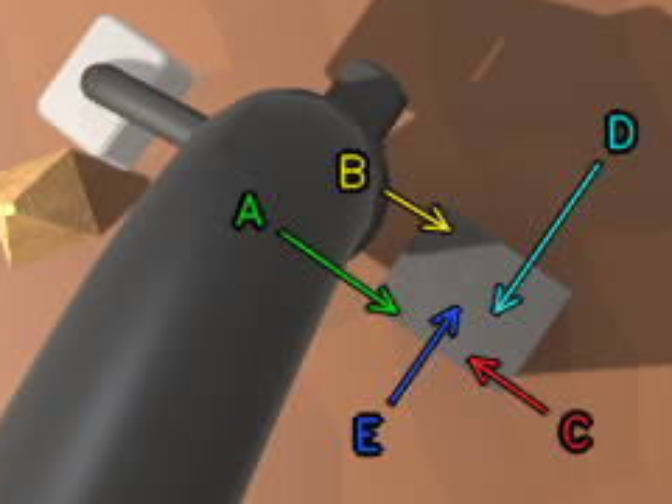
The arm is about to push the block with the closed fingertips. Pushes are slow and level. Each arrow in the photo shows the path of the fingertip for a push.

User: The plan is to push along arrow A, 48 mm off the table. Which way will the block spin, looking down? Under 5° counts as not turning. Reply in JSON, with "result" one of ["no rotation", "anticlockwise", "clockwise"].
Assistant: {"result": "anticlockwise"}

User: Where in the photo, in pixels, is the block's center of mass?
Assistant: (469, 292)

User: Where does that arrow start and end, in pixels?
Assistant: From (281, 232) to (394, 311)
